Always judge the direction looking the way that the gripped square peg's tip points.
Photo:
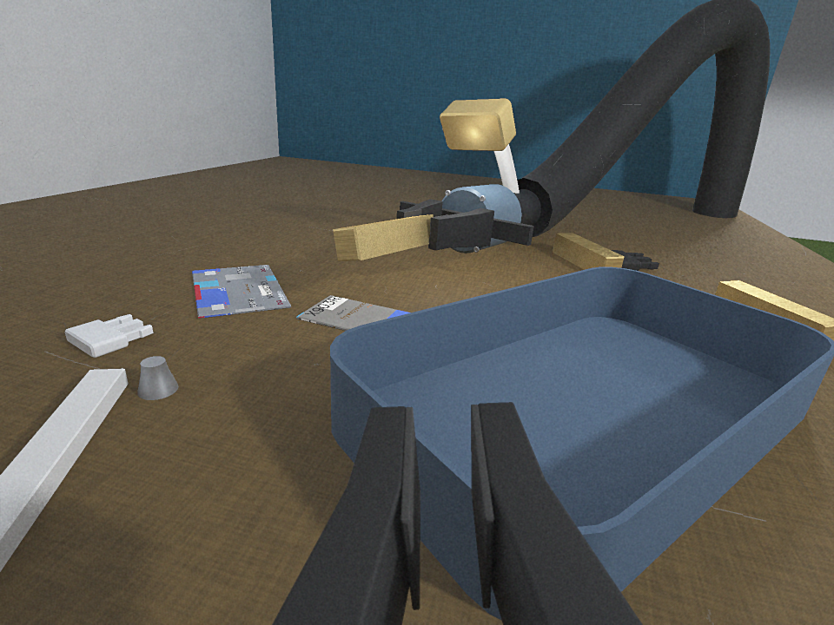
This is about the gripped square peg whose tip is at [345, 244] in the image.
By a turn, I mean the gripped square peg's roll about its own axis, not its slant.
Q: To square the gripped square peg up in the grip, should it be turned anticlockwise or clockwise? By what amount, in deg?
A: 15° anticlockwise

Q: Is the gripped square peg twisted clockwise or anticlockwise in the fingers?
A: clockwise
